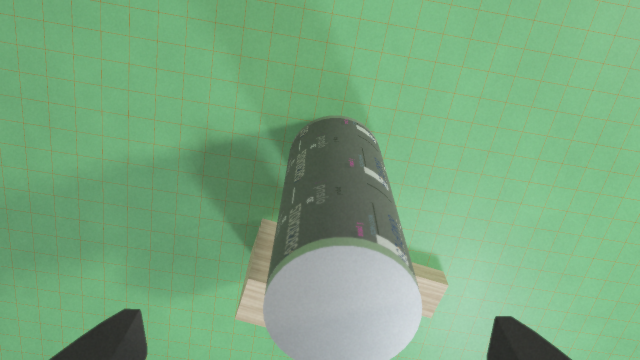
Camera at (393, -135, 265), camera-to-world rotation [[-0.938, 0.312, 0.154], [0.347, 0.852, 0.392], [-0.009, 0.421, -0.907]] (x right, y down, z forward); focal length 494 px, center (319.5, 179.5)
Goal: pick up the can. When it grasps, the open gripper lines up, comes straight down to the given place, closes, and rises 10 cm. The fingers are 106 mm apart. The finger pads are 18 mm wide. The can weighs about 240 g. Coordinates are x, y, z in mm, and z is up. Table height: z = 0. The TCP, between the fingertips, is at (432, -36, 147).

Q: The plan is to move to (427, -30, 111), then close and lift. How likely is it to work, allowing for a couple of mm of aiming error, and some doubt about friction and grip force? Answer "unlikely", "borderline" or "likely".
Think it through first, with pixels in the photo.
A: Open fingertips: (193, 271) and (476, 276)
Their height above the table: 111 mm
Way in: clear.
The fingers overlap it by 23 mm from their tips.
Width at the pads: 52 mm
Once gripped, the pads press on it head-on.
Weight: about 240 g
Center of mass: (337, 215), 1 mm horizontally from the middle of where it's gripped
The pads can hold that.
Answer: likely

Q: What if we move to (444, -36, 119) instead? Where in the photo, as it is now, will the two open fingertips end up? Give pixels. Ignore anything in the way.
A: (141, 285) and (435, 291)

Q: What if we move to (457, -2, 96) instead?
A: (169, 319) and (413, 324)

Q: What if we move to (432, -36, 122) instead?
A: (167, 281) and (469, 287)

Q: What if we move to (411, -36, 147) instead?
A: (207, 311) and (560, 318)
